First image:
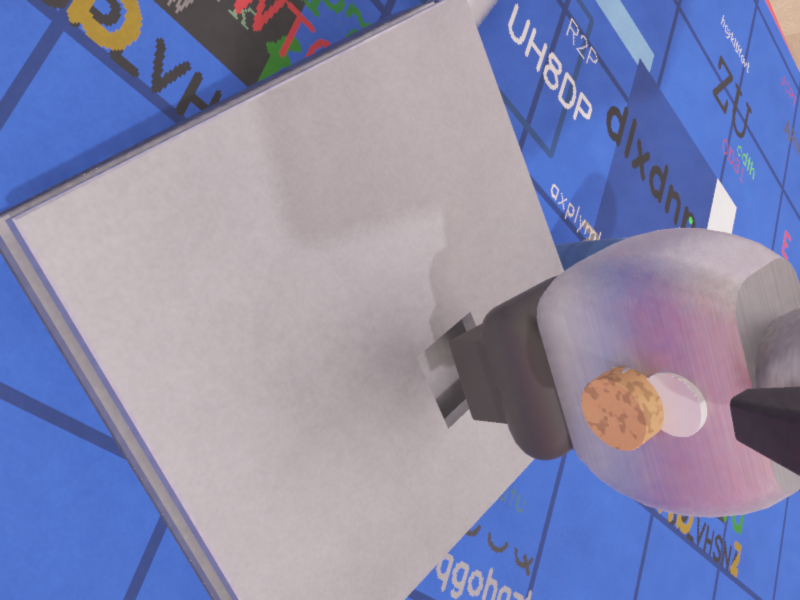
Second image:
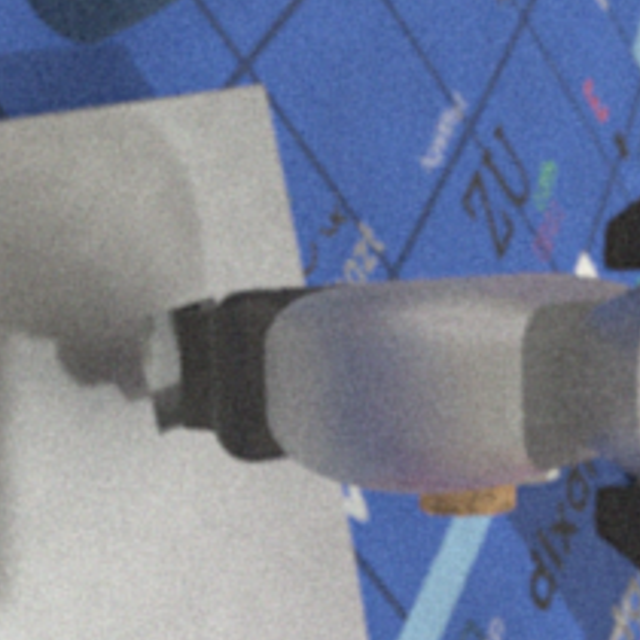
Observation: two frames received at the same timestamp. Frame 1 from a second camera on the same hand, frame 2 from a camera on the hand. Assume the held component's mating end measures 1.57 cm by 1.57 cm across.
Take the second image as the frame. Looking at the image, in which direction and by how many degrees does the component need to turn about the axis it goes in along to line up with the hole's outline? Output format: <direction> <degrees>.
counterclockwise 9.9
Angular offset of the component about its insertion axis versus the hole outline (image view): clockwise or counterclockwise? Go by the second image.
clockwise
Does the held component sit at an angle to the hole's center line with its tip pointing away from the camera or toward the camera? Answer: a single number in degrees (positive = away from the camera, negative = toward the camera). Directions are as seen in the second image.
3.7
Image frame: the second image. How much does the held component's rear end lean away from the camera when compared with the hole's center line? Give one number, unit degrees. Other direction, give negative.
-3.7
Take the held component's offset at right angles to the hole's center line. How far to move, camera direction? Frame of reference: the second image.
2.0 mm away from the camera.
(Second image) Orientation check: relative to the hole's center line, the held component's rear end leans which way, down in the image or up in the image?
down
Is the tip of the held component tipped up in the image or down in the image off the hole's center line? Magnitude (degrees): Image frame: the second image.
up, 3.1 deg
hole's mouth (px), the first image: (459, 369)
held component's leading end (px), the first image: (487, 363)
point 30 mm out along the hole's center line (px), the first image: (584, 382)
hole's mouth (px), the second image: (187, 363)
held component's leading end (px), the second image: (220, 365)
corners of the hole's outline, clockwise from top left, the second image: (134, 320), (214, 295), (236, 403), (158, 436)
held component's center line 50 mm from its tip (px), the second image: (531, 376)
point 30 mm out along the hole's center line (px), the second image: (353, 356)
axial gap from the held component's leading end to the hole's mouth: 8.5 mm
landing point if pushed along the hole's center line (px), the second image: (177, 367)
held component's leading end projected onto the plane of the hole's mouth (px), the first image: (455, 360)
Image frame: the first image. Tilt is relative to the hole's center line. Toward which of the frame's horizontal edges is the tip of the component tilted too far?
Toward the bottom edge
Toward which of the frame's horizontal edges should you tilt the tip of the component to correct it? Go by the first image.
Toward the top edge
